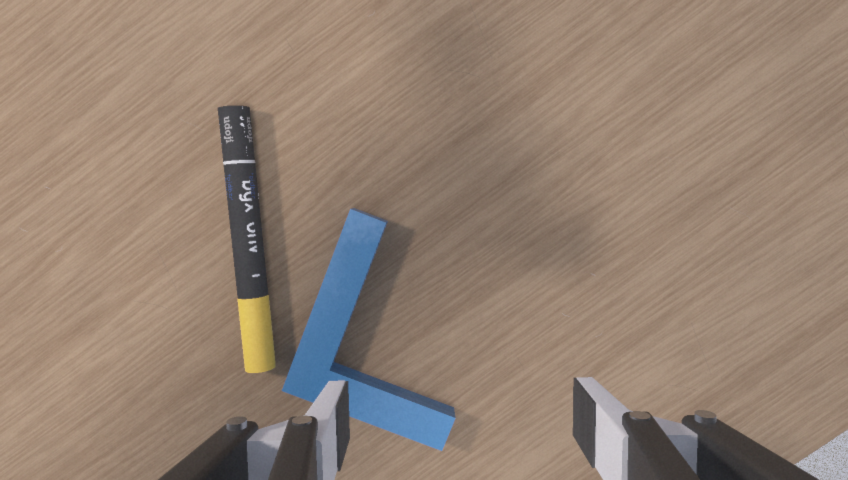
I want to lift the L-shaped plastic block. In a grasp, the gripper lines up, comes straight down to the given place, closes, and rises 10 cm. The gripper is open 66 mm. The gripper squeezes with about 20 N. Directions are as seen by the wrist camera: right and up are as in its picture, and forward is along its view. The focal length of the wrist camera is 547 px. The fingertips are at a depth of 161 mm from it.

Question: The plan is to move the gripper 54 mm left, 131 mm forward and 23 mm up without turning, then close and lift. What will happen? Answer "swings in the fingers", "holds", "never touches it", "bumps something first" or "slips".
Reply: holds

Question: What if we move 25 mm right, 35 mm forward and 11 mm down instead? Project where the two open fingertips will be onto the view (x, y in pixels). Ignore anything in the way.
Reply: (432, 410) and (616, 408)

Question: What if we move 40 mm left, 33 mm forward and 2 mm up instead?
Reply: (248, 374) and (433, 371)

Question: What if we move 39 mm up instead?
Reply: (349, 277) and (572, 274)

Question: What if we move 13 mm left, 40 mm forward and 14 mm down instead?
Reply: (329, 413) and (508, 411)

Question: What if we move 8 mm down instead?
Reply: (349, 437) and (572, 434)

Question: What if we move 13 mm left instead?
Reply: (306, 409) and (529, 406)
